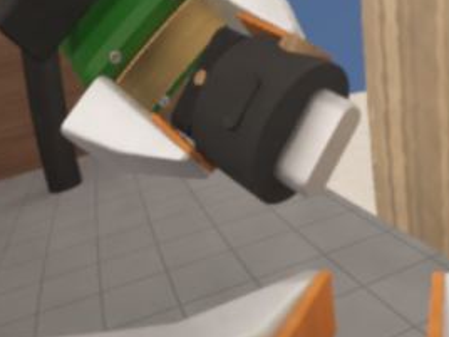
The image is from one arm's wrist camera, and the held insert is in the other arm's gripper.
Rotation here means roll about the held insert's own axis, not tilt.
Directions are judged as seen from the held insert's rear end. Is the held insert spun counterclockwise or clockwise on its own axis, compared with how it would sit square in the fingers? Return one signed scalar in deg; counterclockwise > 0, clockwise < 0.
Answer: -14
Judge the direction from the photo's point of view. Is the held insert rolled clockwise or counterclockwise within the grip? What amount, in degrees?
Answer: counterclockwise, 14 deg
